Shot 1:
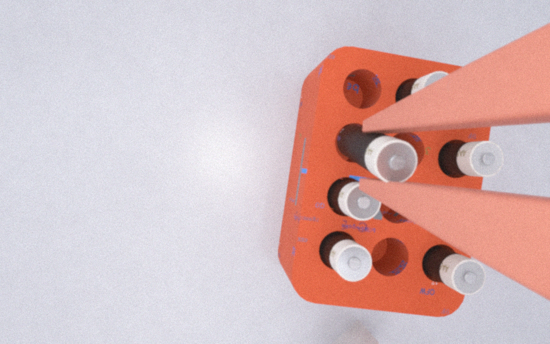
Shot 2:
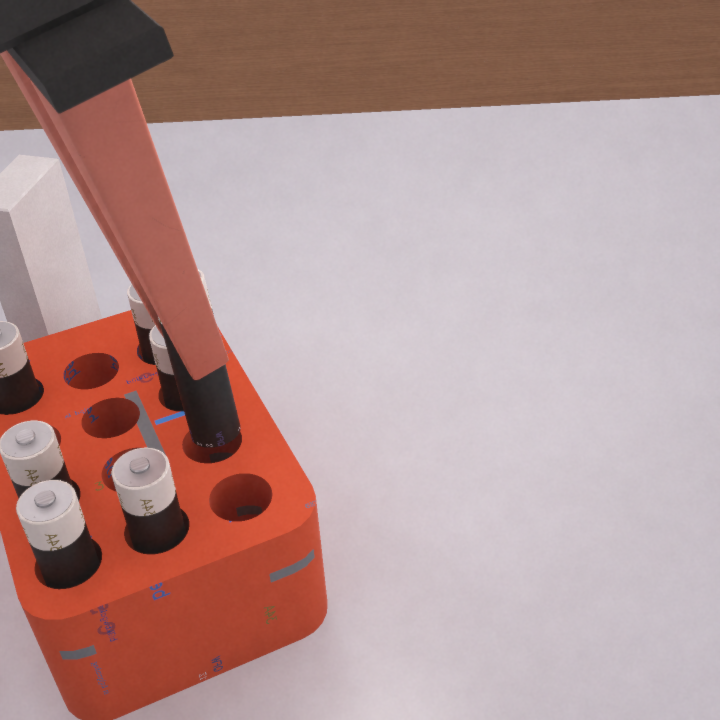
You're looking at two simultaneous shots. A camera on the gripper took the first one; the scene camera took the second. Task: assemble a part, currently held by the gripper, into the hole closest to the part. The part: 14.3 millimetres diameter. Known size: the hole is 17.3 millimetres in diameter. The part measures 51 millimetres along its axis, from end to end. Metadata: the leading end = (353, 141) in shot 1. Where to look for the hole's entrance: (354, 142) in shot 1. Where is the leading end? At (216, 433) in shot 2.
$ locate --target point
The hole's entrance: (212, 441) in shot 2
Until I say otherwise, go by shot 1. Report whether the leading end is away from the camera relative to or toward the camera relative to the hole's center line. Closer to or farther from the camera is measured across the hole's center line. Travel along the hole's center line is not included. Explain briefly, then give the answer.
Shot 1: leading end at (353, 141), hole at (354, 142)
Shot 2: leading end at (216, 433), hole at (212, 441)
Let g be the gap along the axis, d the offset away from shot 1's camera, and s the offset downward in shot 1
s ≈ -0.8 mm
In shot 1 it looks -0.5 mm out along the axis: 0.29 g + 0.96 d + 0.01 s = -0.5
In shot 2 it looks 2.1 mm out along the axis: 0.71 g - 0.31 d + 0.63 s = 2.1
Solving: g = 3.0 mm, d = -1.4 mm
Final answer: Toward

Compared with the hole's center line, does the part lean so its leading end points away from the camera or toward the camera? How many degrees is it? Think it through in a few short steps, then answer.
Leading end at (353, 141)
50 mm back along its center line: (396, 162)
If it were straight, that would be at (399, 135)
The difference has a component of 4.7 px toward the camera
At about 3.04 px/mm, that's 4.7 / 3.04 = 1.5 mm
Its rear end leans asin(1.5 / 50) = 2° that way, so its leading end points away from the camera
Final answer: Away, 2°

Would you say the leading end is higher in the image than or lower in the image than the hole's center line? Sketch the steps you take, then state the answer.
Leading end at (353, 141), hole at (354, 142)
Gap along the axis ≈ 3.0 mm
Pushed straight in, it lands at (351, 141)
Its miss has a component of 1.9 px up in the image
Scale that way ≈ 2.3 px/mm
Offset = 1.9 / 2.3 = 0.8 mm
Final answer: Higher

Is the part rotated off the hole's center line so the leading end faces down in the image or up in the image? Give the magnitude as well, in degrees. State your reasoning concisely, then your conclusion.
Leading end at (353, 141)
50 mm back along its center line: (396, 162)
If it were straight, that would be at (399, 135)
The difference has a component of 26.7 px down in the image
At about 3.15 px/mm, that's 26.7 / 3.15 = 8.5 mm
Its rear end leans asin(8.5 / 50) = 10° that way, so its leading end points up in the image
Final answer: Up, 10°
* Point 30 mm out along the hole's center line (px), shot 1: (378, 140)
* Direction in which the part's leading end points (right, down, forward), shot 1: [-0.10, -0.20, 0.97]
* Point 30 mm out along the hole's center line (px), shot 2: (196, 363)
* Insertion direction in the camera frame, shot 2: [0.04, 0.75, 0.66]
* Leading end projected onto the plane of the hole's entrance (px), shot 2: (217, 440)

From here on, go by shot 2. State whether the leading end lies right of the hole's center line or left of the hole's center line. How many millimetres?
Right, 1.6 mm

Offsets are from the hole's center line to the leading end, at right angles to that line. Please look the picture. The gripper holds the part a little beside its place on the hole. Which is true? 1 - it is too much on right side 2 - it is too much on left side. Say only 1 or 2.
1

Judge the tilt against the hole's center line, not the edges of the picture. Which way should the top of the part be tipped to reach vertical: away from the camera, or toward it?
toward

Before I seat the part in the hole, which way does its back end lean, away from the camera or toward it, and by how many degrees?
Away from the camera, by 10 degrees.
